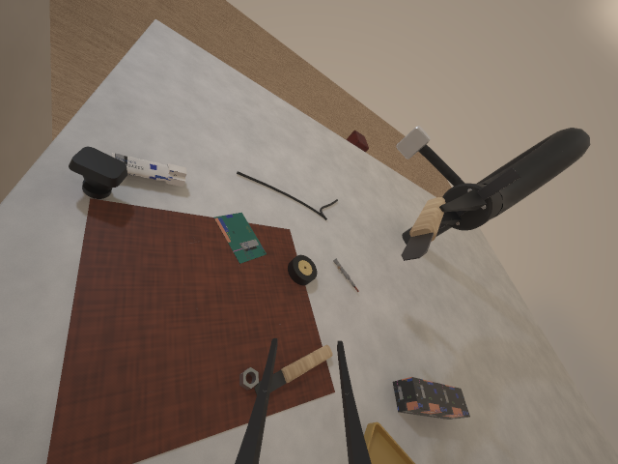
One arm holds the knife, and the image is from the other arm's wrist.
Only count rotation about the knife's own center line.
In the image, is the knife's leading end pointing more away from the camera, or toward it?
Toward
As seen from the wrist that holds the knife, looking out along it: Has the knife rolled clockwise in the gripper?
No
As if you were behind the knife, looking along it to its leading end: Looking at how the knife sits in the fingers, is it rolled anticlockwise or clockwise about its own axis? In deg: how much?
23° anticlockwise
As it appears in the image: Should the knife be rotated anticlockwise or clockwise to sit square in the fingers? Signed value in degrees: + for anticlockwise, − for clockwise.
23
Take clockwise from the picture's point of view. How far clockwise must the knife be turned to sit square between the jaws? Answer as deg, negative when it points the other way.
-23
